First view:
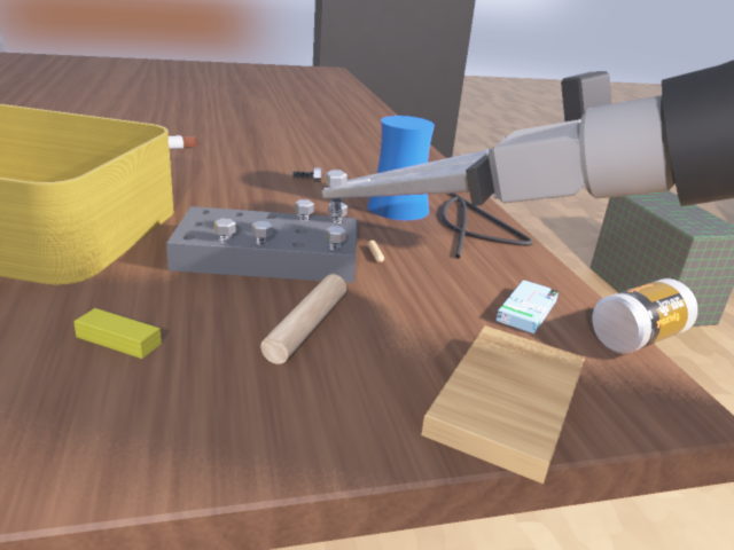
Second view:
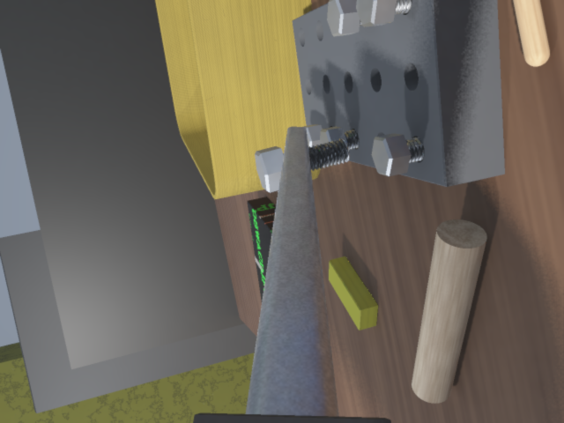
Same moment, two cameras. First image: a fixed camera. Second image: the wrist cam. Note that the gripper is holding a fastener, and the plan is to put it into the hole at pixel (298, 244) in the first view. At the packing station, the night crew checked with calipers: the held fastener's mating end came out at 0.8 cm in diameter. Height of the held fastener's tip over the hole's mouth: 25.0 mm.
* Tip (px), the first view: (335, 211)
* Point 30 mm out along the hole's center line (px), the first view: (299, 204)
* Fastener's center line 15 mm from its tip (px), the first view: (335, 191)
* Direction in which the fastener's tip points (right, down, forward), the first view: [-0.04, 0.85, 0.52]
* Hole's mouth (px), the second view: (382, 143)
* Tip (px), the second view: (345, 149)
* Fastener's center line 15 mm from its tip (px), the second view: (301, 161)
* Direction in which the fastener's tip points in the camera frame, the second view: [0.95, -0.26, 0.18]
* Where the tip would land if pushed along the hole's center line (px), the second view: (414, 136)
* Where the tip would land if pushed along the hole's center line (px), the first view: (333, 244)

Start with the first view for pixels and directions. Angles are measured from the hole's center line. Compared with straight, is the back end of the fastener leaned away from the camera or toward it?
Toward the camera

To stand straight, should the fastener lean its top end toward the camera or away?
away

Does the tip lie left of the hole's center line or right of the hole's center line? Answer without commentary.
Right

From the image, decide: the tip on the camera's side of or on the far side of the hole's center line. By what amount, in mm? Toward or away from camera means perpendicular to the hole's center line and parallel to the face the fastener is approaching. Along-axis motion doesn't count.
3.2 mm to the far side

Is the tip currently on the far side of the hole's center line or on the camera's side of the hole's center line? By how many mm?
3.2 mm to the far side

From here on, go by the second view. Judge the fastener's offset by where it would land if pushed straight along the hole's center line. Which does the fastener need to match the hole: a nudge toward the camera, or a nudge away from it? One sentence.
It needs a nudge away from the camera.

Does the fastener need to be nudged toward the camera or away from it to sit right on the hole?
Away from it
